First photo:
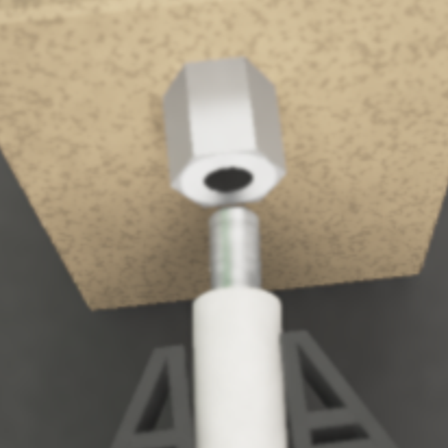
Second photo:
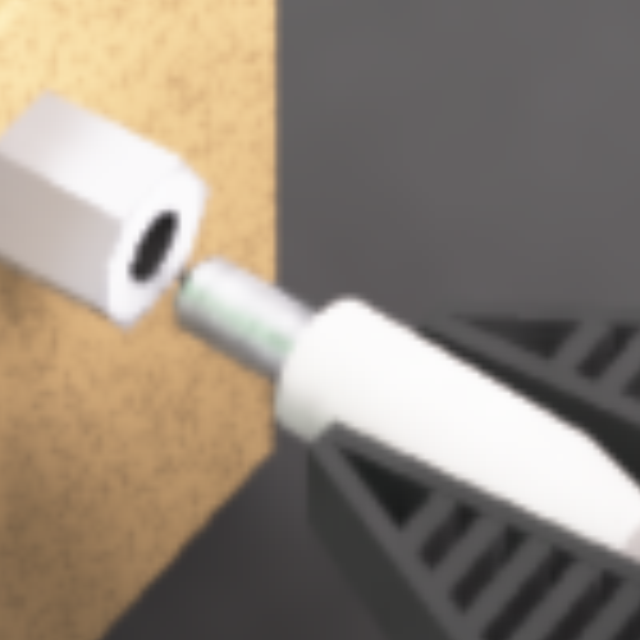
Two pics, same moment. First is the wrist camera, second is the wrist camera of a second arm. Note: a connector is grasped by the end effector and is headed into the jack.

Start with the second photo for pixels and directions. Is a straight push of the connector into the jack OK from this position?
Not yet. Tilt the connector's tail end 3 deg up in the image and 3 deg farther from the camera, pivoting on its tip. Move the connector 1.3 mm up in the image and 1.9 mm closer to the camera. Then push it straight in.
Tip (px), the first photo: (233, 214)
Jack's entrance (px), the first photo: (228, 179)
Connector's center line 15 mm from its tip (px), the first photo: (237, 341)
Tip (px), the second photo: (192, 288)
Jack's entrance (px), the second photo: (153, 246)
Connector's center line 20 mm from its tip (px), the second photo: (428, 429)
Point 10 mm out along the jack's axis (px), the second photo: (276, 311)
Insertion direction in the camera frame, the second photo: [-0.81, -0.48, 0.34]
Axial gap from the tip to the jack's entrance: 3.0 mm
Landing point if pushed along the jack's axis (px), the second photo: (155, 268)
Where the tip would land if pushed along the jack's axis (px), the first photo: (231, 190)
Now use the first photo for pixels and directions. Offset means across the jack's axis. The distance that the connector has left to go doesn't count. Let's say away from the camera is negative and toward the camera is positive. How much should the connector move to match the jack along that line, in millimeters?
+2.3 mm
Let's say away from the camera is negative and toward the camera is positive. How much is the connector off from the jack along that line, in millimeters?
-2.3 mm
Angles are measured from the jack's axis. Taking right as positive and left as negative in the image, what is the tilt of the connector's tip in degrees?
4°
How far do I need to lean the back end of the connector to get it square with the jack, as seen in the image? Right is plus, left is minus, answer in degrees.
4°
